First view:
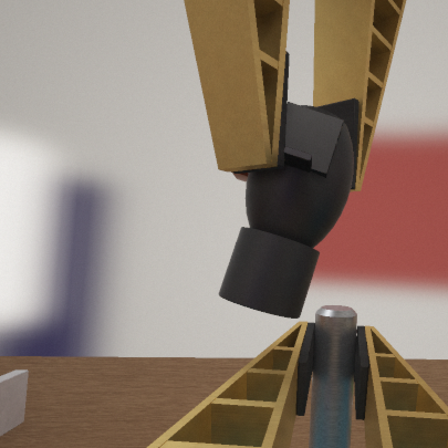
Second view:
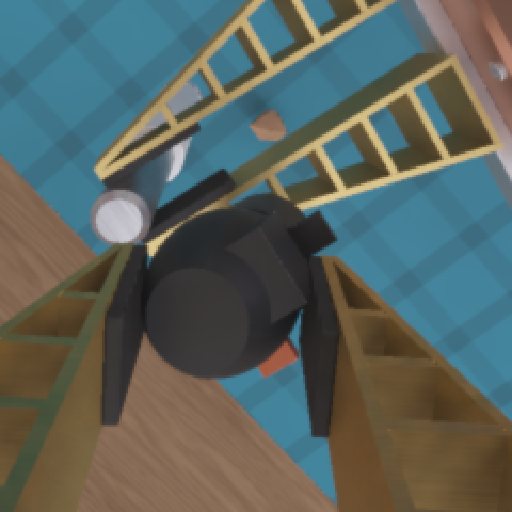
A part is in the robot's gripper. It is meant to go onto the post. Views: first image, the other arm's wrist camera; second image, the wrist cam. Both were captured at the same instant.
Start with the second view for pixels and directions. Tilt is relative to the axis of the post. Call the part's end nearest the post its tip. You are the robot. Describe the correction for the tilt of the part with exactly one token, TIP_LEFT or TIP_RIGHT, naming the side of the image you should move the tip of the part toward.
TIP_LEFT

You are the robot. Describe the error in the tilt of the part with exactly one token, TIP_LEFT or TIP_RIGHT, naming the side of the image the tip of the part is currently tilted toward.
TIP_RIGHT

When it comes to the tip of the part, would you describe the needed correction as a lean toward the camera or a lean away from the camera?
Toward

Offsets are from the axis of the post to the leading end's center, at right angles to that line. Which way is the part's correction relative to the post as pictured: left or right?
Left

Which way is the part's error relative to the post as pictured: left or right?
Right

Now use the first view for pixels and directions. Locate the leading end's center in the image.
[259, 306]

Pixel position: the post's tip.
[336, 307]

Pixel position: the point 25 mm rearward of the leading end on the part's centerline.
[289, 214]

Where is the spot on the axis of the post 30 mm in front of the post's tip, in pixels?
[341, 217]

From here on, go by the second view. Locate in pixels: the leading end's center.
[266, 240]

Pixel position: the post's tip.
[119, 221]

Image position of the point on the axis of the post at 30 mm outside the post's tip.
[89, 279]

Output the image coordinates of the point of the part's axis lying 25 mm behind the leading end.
[239, 272]

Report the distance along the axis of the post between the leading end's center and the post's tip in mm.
4.0 mm

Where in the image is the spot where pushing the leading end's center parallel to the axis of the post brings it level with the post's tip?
[266, 234]

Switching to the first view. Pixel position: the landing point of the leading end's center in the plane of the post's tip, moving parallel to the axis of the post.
[258, 322]
